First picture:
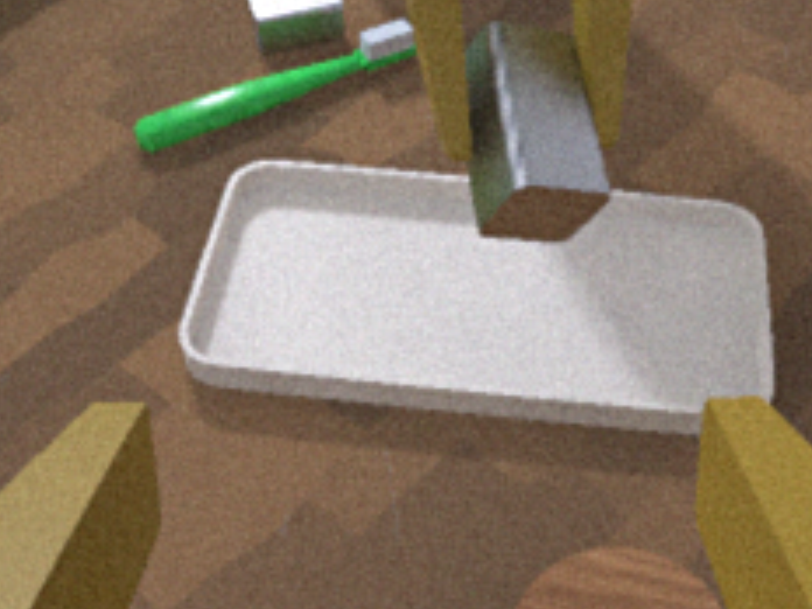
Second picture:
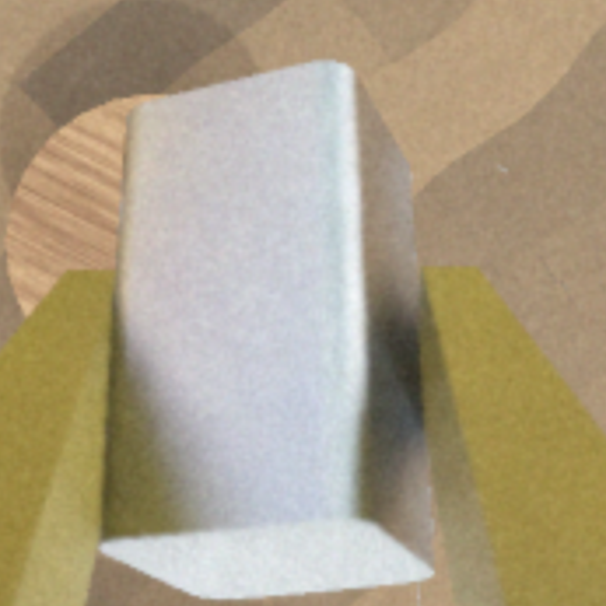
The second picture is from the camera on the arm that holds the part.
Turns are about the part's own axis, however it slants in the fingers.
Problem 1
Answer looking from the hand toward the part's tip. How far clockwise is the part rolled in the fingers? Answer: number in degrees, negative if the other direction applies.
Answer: -21
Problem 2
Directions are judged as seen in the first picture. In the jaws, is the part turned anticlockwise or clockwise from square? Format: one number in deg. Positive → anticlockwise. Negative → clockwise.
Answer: -21
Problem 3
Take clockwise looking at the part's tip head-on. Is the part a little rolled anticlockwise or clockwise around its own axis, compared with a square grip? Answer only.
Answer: clockwise
